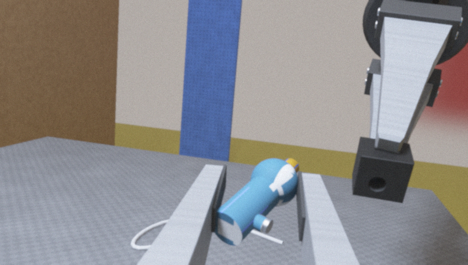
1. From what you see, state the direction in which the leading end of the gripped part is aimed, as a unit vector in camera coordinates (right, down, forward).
[0.58, -0.41, 0.71]
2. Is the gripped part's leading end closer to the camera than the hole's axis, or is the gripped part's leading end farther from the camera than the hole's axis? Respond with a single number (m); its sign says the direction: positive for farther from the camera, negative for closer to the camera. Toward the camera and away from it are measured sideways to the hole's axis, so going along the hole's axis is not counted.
-0.0086
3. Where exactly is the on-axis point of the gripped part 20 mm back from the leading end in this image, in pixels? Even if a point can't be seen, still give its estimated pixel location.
[266, 190]
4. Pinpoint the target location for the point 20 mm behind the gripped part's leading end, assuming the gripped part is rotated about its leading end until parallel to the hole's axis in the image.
[285, 194]
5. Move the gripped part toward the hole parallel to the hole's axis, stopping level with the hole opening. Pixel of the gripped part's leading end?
[293, 160]
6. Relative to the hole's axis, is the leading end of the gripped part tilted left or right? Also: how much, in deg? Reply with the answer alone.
22° right
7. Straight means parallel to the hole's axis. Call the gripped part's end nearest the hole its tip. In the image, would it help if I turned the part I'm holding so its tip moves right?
No
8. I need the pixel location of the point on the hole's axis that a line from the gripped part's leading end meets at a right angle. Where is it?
[377, 190]
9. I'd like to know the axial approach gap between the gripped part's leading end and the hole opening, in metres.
0.0039
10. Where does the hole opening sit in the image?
[377, 184]
